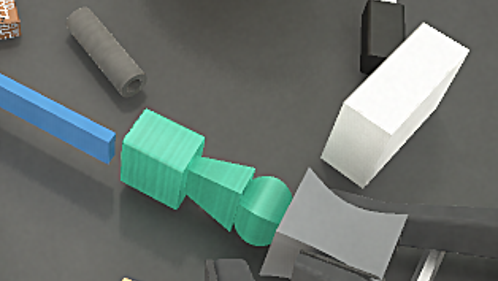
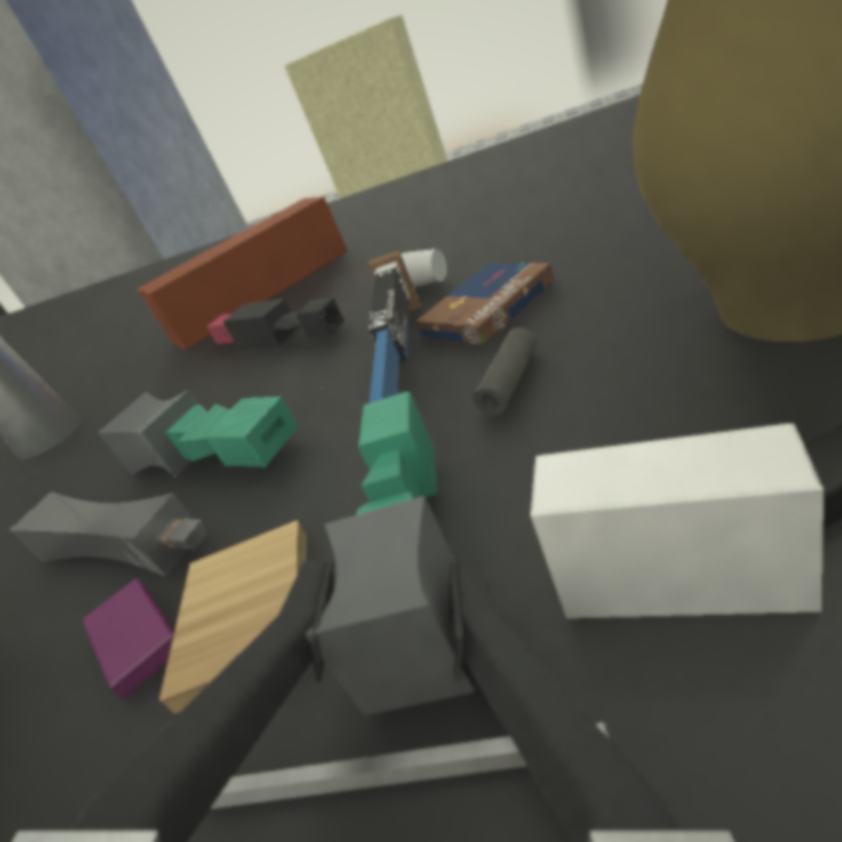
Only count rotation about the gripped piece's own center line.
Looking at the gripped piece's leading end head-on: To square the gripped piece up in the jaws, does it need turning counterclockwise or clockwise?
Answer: Counterclockwise
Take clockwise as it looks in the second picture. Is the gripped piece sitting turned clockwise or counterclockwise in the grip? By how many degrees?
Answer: Counterclockwise, 20 degrees
